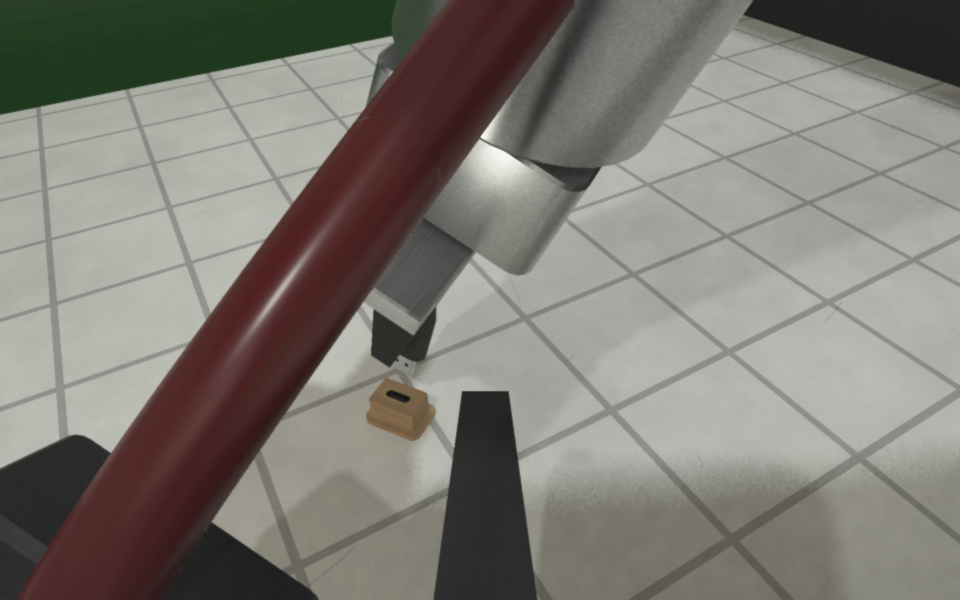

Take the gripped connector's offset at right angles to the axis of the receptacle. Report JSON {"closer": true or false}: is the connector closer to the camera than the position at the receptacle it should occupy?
{"closer": false}
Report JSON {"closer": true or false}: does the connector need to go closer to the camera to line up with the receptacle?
{"closer": true}
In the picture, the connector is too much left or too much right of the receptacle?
Too much right
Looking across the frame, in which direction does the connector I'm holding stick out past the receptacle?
To the right.
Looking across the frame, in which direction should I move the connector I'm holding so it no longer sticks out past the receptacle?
To the left.
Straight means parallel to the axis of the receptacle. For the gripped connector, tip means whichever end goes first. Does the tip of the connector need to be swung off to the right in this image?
Yes.
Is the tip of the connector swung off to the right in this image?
No.
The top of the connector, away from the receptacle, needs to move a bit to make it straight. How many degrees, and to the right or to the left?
19° to the left
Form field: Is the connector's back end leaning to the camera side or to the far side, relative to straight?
The back end leans 8° to the far side.
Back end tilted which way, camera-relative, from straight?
Away from the camera.
